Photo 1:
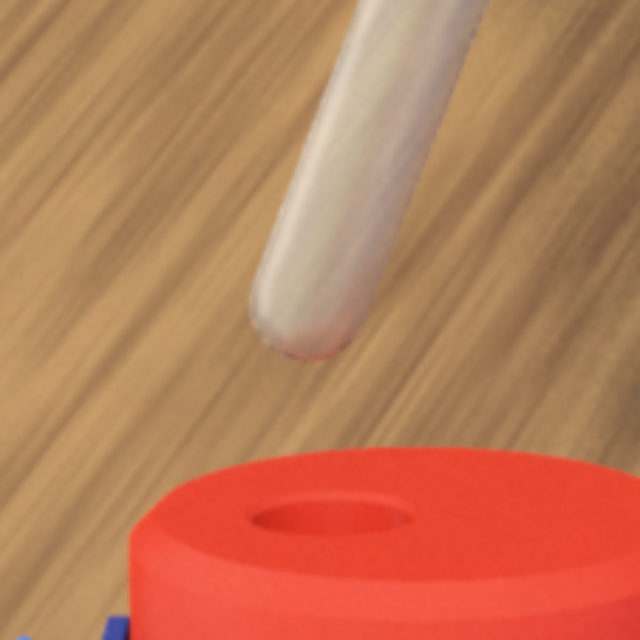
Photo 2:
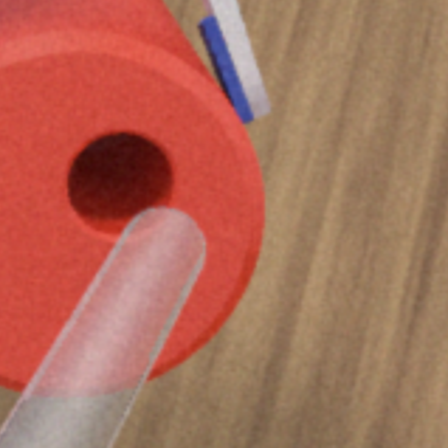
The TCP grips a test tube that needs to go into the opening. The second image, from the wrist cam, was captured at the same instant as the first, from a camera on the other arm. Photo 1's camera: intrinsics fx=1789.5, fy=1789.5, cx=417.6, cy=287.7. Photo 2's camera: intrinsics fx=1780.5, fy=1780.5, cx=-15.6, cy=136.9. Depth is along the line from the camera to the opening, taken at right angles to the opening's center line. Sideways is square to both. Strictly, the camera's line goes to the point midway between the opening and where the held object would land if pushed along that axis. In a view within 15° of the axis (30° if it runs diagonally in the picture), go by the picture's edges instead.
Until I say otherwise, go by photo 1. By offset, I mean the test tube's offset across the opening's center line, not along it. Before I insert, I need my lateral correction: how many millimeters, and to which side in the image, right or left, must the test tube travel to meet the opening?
3 mm, right
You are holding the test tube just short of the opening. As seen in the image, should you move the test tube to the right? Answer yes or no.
Yes
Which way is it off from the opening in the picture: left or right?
Left
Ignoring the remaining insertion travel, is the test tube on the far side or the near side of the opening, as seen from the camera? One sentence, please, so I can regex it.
It is on the far side.
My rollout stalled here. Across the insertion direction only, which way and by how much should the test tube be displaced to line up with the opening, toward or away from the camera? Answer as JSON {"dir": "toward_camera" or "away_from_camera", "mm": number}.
{"dir": "toward_camera", "mm": 4}
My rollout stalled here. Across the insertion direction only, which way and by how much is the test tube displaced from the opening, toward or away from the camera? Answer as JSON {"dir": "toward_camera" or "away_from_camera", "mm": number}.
{"dir": "away_from_camera", "mm": 4}
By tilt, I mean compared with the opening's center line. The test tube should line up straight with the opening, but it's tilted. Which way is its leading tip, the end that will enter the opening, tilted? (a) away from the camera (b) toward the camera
a
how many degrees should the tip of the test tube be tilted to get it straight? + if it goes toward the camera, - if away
+3°
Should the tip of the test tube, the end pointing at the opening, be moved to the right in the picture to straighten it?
Yes
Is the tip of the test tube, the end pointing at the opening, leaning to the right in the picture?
No
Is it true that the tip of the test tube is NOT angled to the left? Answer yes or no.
no
